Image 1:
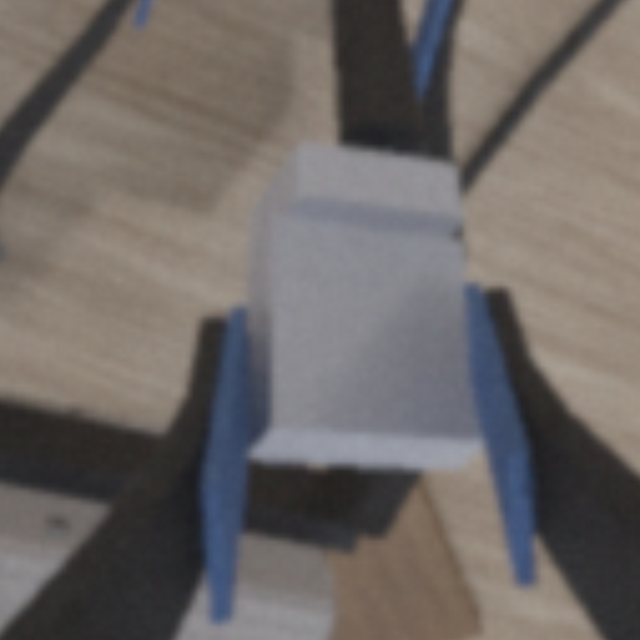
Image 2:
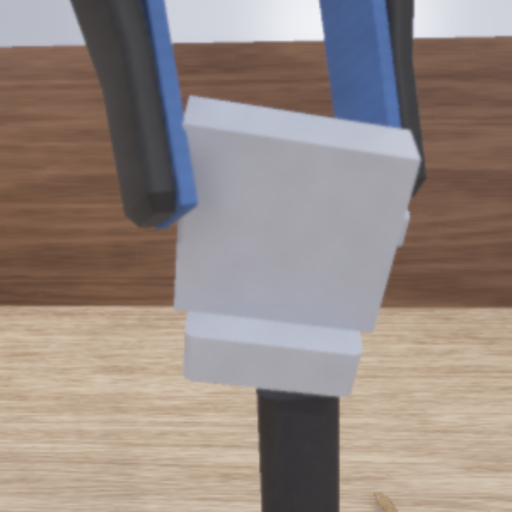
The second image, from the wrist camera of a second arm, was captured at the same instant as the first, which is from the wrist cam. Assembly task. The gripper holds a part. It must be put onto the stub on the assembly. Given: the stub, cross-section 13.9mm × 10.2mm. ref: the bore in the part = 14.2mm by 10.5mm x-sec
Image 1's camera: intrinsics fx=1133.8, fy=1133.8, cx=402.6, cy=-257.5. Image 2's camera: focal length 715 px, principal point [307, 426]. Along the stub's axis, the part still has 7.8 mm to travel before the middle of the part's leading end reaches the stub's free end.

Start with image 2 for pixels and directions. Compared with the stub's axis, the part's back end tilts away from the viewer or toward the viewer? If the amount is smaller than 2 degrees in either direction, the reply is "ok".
toward

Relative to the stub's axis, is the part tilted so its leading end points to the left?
yes

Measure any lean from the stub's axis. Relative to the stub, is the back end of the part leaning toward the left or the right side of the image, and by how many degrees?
Toward the right side, 9 degrees

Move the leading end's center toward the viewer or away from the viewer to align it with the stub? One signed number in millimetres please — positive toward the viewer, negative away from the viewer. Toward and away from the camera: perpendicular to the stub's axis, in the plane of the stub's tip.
-2

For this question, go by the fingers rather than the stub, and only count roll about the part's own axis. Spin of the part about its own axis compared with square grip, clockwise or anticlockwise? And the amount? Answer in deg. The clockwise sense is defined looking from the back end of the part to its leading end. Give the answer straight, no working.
clockwise, 24 degrees

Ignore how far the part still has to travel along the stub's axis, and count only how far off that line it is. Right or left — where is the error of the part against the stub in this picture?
Left

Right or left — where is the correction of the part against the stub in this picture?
Right

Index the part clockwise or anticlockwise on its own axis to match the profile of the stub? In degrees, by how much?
anticlockwise, 13 degrees
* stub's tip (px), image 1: [383, 152]
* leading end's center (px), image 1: [352, 190]
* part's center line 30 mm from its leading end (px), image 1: [366, 411]
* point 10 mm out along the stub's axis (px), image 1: [387, 196]
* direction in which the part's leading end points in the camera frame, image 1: [-0.10, -0.64, 0.76]
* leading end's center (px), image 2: [268, 346]
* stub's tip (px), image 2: [298, 387]
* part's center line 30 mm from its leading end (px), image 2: [297, 161]
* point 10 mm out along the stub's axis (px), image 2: [297, 328]
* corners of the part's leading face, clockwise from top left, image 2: [193, 299], [342, 317], [351, 399], [181, 381]
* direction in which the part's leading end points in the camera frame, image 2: [-0.16, 0.72, 0.67]
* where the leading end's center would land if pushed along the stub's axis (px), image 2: [270, 393]
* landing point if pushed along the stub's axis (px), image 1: [349, 155]

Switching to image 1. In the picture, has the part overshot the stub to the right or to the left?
It has overshot to the left.
